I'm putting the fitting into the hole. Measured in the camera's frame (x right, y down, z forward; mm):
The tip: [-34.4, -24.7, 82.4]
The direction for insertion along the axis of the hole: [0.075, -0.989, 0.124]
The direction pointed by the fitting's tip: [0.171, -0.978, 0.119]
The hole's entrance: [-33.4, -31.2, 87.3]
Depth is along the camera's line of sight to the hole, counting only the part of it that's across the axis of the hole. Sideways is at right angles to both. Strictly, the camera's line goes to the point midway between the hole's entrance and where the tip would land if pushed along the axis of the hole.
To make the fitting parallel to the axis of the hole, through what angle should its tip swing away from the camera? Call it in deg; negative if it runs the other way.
2
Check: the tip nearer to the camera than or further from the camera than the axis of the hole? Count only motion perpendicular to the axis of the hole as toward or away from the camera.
nearer
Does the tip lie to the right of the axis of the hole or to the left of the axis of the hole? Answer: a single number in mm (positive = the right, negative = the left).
-2.1
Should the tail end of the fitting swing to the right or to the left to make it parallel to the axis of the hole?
right
